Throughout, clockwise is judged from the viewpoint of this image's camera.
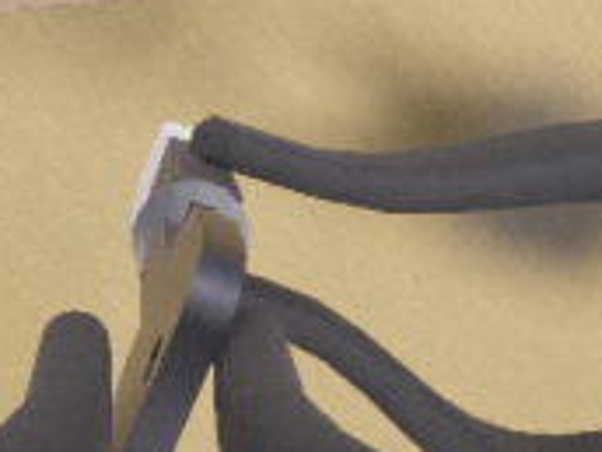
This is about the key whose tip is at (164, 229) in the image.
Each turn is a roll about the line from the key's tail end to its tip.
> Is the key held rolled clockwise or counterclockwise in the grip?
clockwise

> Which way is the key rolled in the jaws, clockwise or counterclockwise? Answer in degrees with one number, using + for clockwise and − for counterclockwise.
22

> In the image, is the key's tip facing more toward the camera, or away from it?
away
